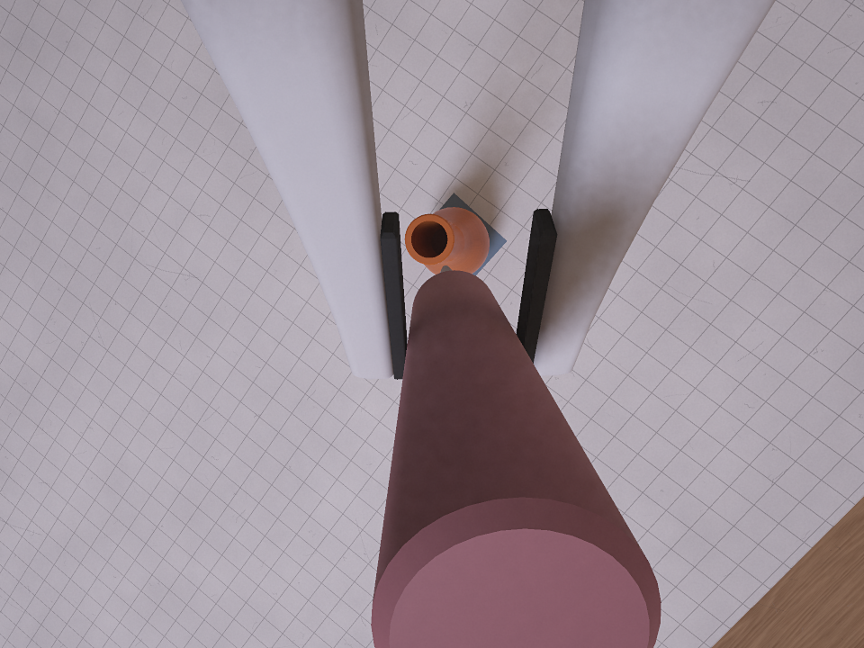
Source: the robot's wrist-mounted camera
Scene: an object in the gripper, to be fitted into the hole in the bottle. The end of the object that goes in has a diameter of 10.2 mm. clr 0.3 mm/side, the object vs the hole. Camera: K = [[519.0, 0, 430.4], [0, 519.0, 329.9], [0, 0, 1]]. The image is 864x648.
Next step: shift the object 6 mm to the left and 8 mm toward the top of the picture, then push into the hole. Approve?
Not yet. Tilt the object's tail end 7° to the left and 7° toward the top of the picture, pivoting on its tip. Then make that move, and guide it straight in.

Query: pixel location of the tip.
(445, 269)

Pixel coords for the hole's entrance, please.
(429, 239)

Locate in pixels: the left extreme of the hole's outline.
(411, 239)

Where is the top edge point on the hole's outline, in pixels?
(429, 220)

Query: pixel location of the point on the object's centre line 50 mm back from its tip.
(454, 314)

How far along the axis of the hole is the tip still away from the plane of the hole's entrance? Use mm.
Hard to tell when looking along the axis: roughly 8 to 24 mm. A side view would settle it.

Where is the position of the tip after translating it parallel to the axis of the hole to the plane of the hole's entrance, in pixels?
(450, 267)
